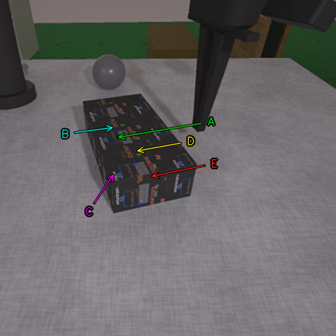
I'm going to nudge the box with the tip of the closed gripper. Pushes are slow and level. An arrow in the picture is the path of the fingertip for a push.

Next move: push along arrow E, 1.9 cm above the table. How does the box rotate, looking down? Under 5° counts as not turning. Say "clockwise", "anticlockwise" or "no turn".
clockwise
